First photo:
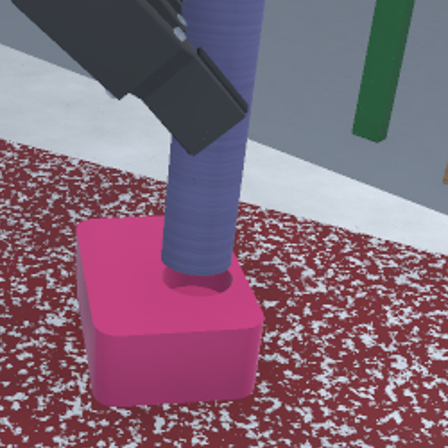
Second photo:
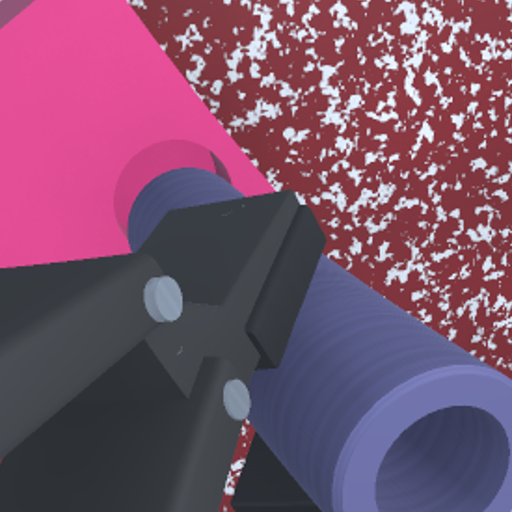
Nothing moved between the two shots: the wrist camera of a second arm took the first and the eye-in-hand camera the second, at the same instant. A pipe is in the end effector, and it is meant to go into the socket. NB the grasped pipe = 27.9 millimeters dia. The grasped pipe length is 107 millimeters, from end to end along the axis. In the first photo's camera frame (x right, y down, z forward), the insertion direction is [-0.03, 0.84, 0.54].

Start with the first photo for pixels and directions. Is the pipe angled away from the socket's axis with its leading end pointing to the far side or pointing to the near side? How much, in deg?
near side, 5 deg

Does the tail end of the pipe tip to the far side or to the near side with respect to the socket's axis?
far side

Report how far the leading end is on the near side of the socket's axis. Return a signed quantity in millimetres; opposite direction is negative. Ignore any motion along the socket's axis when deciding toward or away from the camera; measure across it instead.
3

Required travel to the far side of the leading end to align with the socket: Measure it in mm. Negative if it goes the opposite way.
3

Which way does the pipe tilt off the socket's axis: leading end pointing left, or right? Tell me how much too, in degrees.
left, 1 deg
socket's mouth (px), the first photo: [197, 277]
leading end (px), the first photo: [195, 259]
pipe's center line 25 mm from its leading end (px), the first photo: [202, 201]
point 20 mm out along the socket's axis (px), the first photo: [200, 233]
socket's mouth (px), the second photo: [174, 200]
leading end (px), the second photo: [188, 229]
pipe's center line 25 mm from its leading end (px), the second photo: [221, 265]
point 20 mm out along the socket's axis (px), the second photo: [199, 232]
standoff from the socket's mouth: 10 mm
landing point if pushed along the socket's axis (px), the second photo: [176, 213]
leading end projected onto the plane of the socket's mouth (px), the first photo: [194, 280]

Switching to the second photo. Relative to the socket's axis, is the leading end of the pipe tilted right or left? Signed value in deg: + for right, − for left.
0
